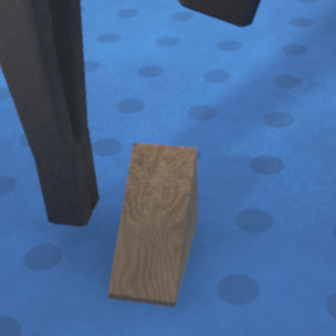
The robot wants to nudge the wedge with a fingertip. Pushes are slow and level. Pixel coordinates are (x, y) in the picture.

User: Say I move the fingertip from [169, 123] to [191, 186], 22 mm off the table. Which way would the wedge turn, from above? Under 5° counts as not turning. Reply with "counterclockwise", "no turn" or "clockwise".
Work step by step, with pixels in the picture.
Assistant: In the picture, it goes mostly down.
The center of mass is at [158, 220]. Projected to the push's height, it's at [157, 205].
The push's line passes right of the center of mass.
Pushing down, right of the center of mass, turns it clockwise.
Answer: clockwise
